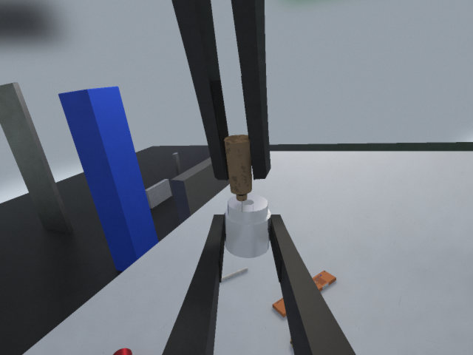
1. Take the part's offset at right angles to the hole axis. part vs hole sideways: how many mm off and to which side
2.9 mm, left

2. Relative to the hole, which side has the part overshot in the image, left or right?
Left

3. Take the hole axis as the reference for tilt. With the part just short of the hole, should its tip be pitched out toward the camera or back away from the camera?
Out toward the camera

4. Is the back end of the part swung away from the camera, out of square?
No

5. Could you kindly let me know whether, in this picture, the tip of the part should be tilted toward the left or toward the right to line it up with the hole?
The tip should be tilted toward the left.

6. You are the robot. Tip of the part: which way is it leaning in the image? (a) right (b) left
a
